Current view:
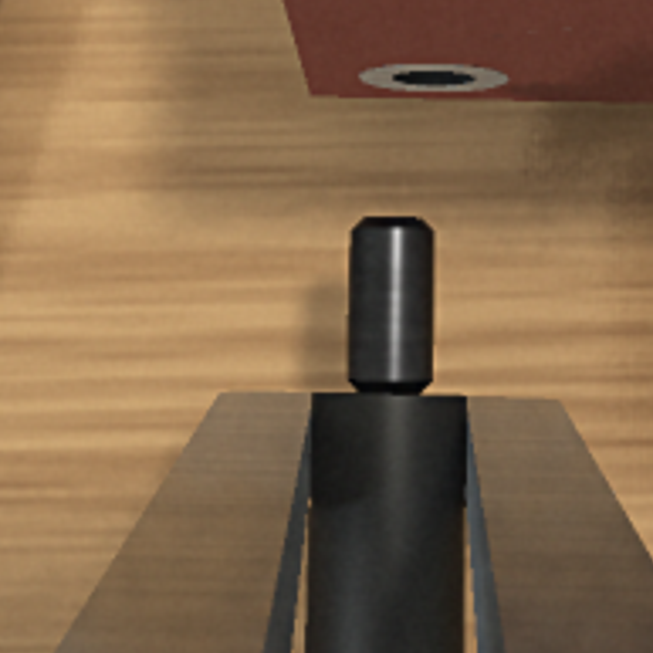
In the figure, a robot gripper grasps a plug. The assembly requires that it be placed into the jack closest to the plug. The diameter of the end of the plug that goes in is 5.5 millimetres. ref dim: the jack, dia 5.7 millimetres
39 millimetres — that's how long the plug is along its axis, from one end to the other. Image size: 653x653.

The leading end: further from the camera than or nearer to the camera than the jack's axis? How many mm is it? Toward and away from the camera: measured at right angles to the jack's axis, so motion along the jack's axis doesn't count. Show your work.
Leading end at (392, 218), jack at (433, 78)
Gap along the axis ≈ 10.0 mm
Pushed straight in, it lands at (395, 66)
Its miss has a component of 10.8 px nearer to the camera
Scale that way ≈ 2.83 px/mm
Offset = 10.8 / 2.83 = 3.8 mm
So: nearer, 3.8 mm
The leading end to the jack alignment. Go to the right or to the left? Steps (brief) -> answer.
Leading end at (392, 218), jack at (433, 78)
Gap along the axis ≈ 10.0 mm
Pushed straight in, it lands at (395, 66)
Its miss has a component of 38.3 px to the left
Scale that way ≈ 15.02 px/mm
Offset = 38.3 / 15.02 = 2.5 mm
So: right
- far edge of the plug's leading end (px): (393, 221)
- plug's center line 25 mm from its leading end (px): (385, 627)
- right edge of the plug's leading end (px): (422, 219)
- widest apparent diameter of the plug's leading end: 59 px
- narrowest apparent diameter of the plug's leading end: 6 px
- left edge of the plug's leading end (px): (362, 218)
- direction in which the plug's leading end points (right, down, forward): [0.02, -0.98, 0.19]
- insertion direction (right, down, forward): [0.02, -0.98, 0.19]
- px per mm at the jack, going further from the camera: 2.7
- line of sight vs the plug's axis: 85 degrees
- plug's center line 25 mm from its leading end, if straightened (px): (385, 627)
